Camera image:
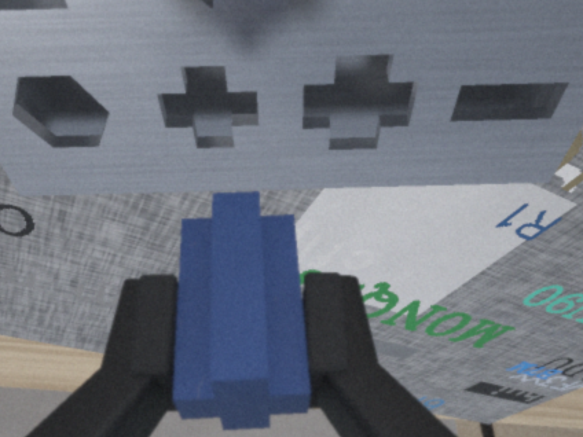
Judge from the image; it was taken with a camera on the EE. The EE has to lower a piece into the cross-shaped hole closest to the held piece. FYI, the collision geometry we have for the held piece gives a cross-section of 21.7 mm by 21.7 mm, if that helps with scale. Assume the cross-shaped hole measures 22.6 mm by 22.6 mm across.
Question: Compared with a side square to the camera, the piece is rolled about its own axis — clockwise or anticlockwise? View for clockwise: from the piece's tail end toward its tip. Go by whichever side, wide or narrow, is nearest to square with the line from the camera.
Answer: Anticlockwise

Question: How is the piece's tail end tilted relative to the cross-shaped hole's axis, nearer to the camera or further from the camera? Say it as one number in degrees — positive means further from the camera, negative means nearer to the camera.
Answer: -1

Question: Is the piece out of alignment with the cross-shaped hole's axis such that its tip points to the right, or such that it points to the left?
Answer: Left

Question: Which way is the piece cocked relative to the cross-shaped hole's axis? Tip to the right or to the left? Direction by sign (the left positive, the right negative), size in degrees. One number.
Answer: +2

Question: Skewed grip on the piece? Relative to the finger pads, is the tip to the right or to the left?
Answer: Left

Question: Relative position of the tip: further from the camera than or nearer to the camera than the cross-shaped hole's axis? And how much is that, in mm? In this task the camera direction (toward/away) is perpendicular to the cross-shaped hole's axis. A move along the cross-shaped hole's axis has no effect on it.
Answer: 1.7 mm nearer

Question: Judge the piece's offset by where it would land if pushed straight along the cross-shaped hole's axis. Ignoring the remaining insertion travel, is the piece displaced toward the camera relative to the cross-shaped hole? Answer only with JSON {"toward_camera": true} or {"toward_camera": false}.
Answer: {"toward_camera": true}

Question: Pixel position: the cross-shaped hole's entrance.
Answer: x=209, y=110

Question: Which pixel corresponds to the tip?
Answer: x=239, y=231

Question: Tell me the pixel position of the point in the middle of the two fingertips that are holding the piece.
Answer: x=243, y=299

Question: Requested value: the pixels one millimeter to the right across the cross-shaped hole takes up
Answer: 4.3

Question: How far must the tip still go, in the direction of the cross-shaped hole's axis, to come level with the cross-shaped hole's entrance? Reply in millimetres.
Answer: 36.6 mm

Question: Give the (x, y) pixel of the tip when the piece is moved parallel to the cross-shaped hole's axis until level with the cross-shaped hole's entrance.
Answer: x=242, y=107
